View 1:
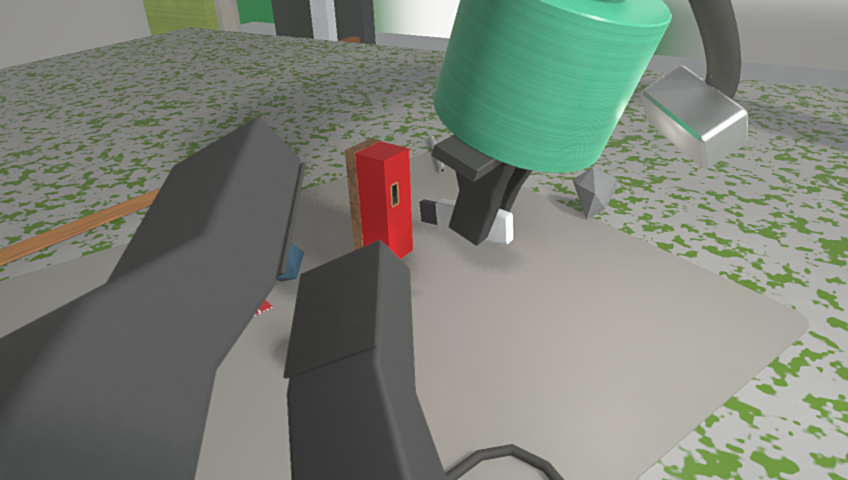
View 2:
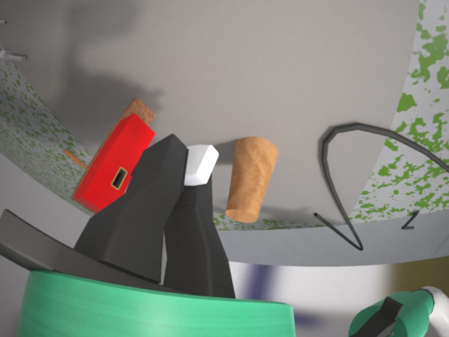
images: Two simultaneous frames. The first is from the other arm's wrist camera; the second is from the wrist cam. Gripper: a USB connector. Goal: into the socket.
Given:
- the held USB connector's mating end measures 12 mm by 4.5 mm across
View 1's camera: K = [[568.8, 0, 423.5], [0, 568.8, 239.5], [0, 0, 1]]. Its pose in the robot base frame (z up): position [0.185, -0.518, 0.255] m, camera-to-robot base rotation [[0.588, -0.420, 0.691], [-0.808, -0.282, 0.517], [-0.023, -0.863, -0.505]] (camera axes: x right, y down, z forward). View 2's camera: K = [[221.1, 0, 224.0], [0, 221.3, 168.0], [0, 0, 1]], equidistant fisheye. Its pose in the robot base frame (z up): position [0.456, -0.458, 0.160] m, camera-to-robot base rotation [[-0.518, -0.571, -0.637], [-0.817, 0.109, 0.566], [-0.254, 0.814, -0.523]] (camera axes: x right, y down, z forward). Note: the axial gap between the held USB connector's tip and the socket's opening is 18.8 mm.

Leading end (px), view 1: (422, 210)
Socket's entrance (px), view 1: (394, 194)
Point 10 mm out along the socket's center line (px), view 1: (408, 199)
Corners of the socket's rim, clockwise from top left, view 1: (391, 186), (396, 183), (397, 202), (392, 206)
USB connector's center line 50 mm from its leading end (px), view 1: (502, 227)
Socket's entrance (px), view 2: (119, 178)
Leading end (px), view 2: (137, 168)
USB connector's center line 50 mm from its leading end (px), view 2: (201, 164)
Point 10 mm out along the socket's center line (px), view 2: (127, 177)
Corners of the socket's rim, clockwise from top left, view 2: (120, 168), (126, 172), (117, 188), (112, 184)
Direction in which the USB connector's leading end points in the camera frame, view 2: [-0.79, 0.03, 0.62]
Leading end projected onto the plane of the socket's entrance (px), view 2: (122, 171)
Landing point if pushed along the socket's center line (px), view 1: (395, 201)

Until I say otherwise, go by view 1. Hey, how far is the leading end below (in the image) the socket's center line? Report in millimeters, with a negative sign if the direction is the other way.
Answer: 4

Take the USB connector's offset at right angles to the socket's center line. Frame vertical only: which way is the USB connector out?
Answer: Toward the bottom

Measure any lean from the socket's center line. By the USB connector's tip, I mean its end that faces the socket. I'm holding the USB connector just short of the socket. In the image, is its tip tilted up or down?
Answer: Down

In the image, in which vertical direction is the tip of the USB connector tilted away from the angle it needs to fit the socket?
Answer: Down

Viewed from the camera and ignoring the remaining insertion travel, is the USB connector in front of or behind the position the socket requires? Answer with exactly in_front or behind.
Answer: behind

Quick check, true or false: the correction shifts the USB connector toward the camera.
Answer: True

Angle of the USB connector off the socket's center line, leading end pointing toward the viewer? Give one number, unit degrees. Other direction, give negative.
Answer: -3

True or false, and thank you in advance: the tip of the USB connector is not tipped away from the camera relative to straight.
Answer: False
